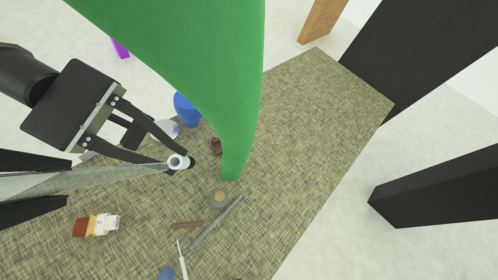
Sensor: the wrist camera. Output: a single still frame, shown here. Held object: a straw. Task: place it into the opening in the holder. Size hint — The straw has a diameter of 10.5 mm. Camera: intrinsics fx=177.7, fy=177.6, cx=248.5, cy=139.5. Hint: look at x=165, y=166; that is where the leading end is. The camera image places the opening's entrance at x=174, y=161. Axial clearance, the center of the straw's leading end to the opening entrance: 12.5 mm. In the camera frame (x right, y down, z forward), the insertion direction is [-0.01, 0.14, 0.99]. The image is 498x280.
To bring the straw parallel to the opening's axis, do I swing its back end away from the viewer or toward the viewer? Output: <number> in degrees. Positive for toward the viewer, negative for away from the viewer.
-6

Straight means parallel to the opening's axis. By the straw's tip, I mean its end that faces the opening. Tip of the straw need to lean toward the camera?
Yes

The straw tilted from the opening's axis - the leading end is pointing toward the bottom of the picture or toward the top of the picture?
Up

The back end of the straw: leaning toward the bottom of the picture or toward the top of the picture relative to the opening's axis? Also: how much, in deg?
Down, 2°

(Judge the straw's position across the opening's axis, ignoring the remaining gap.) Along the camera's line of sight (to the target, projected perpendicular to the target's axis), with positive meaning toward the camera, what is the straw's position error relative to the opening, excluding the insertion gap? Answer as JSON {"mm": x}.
{"mm": -6}

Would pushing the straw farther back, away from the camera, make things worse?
Yes
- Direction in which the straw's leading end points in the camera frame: [-0.11, 0.10, 0.99]
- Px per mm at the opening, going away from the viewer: 0.8
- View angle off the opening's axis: 22°
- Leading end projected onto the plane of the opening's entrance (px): x=169, y=166
